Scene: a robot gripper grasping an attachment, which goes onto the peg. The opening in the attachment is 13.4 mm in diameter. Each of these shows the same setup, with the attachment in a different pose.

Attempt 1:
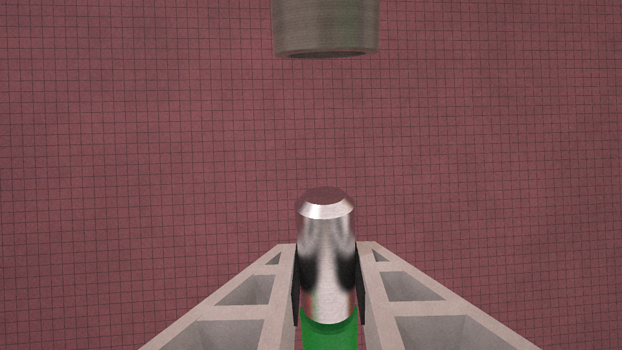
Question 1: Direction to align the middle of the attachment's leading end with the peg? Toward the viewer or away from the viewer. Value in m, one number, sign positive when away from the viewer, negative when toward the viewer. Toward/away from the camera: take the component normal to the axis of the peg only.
+0.002

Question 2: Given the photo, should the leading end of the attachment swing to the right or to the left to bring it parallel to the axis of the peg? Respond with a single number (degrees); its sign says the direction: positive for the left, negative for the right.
-1

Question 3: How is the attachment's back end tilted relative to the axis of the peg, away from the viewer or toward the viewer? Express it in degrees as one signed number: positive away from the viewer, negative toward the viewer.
+7

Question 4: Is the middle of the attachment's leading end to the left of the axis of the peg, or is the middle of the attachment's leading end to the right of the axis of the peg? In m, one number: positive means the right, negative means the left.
+0.001

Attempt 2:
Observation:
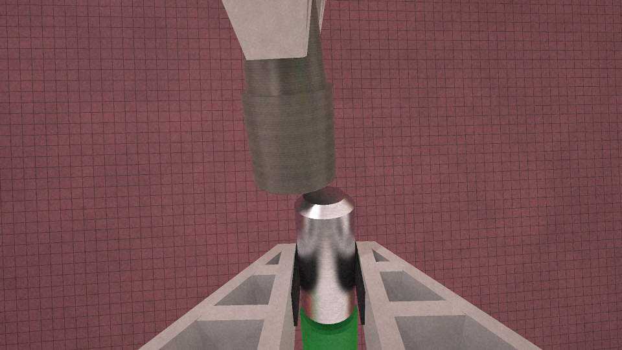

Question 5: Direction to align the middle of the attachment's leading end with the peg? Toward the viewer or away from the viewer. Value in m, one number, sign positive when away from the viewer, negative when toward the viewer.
-0.003

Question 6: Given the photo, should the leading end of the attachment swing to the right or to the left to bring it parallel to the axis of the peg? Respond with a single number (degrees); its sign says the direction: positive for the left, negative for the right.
+1

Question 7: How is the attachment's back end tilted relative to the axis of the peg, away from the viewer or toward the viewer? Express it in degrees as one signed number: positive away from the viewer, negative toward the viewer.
-1

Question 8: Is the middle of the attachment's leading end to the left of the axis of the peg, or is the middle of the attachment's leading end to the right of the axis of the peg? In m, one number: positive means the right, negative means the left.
-0.006

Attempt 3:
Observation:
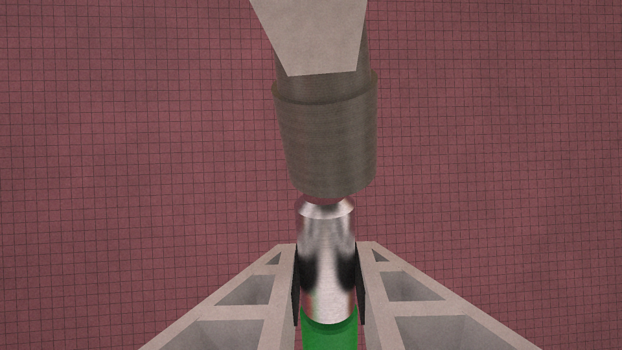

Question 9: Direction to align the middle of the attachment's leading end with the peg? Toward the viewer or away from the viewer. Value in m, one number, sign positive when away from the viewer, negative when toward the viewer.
0.000

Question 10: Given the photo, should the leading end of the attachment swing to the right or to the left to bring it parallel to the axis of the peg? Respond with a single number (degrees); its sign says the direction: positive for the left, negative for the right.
+3

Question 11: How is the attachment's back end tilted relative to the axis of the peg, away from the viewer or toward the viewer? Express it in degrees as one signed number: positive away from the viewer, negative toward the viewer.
-16

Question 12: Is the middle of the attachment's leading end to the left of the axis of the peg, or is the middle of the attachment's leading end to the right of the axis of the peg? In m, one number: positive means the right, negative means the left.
+0.002

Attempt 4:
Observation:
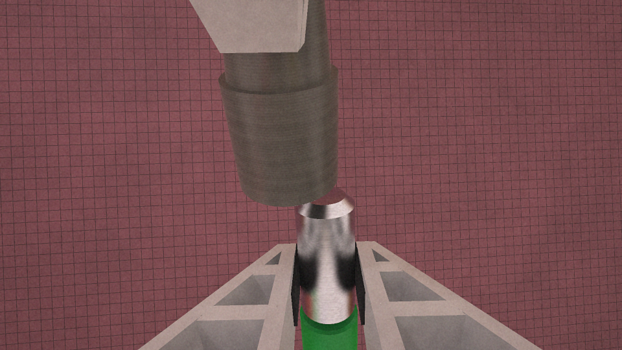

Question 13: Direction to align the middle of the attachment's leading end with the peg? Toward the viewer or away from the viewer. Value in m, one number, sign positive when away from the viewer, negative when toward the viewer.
+0.007

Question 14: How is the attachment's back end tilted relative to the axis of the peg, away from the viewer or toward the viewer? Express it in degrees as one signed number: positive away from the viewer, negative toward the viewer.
-12

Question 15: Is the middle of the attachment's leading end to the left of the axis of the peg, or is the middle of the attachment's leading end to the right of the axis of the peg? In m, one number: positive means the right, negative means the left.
-0.006

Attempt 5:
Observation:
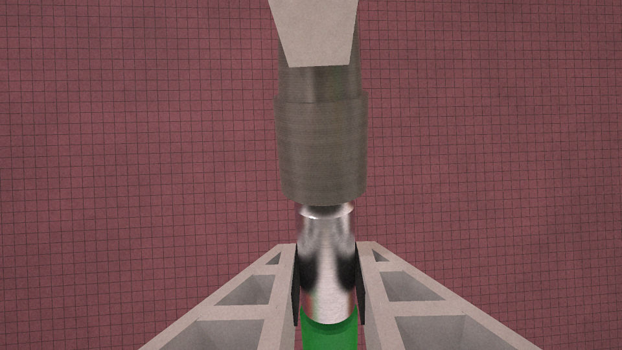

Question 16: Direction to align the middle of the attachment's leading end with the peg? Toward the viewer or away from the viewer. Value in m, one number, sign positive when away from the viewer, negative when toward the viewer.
0.000

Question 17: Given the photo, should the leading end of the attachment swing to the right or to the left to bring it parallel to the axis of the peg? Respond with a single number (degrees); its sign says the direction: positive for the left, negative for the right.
0

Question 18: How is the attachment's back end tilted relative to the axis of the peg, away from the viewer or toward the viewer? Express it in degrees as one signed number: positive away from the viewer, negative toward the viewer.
0

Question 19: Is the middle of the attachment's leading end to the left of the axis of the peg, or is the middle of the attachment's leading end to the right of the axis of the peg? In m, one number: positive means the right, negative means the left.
0.000

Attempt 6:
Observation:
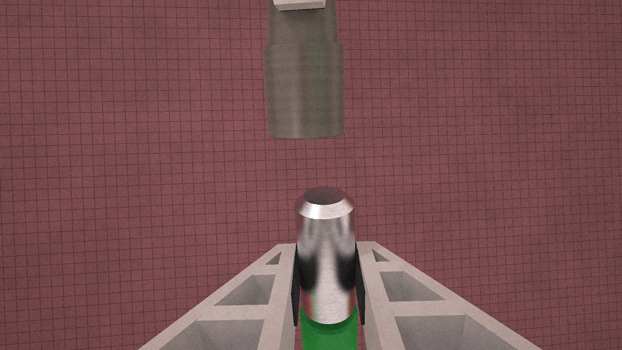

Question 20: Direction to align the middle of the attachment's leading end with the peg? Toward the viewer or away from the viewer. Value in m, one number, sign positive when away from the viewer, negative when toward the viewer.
-0.012

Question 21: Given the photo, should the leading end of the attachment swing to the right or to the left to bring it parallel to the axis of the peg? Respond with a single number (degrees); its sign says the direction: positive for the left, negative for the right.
-1

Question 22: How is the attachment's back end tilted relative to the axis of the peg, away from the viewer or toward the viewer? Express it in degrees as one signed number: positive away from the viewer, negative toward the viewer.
+8

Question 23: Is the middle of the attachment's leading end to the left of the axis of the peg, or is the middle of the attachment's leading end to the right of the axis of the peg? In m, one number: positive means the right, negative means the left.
-0.003

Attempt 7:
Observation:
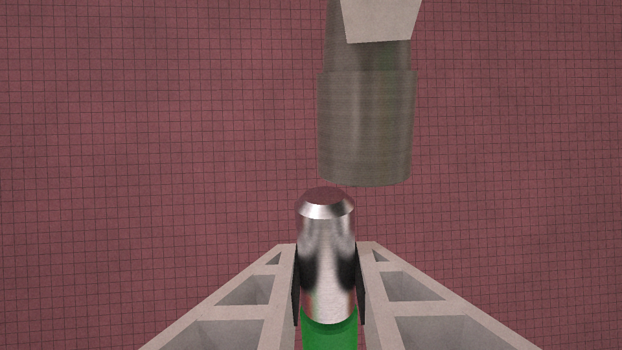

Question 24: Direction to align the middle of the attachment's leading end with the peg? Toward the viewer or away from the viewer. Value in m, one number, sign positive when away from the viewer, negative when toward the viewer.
+0.002

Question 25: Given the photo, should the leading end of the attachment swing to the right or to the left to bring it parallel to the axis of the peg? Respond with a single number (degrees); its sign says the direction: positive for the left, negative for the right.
-1

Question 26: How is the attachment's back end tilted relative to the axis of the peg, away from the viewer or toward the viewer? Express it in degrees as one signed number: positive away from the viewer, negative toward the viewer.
+6

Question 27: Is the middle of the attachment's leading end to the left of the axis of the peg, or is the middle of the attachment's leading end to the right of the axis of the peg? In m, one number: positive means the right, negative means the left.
+0.008

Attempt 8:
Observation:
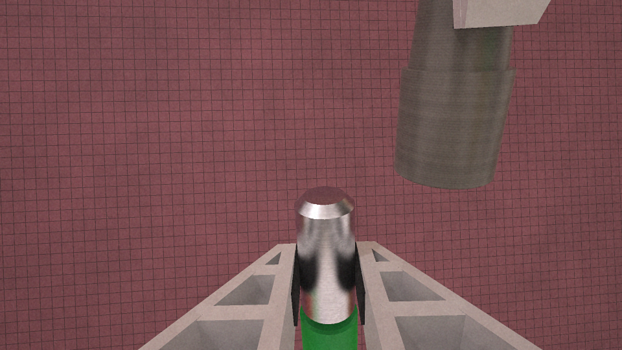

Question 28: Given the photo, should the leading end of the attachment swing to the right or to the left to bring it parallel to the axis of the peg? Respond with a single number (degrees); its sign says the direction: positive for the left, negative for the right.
-1

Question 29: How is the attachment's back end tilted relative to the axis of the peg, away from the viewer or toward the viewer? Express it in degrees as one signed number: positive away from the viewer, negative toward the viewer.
0

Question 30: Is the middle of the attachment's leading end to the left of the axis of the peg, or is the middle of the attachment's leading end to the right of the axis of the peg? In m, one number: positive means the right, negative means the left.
+0.023
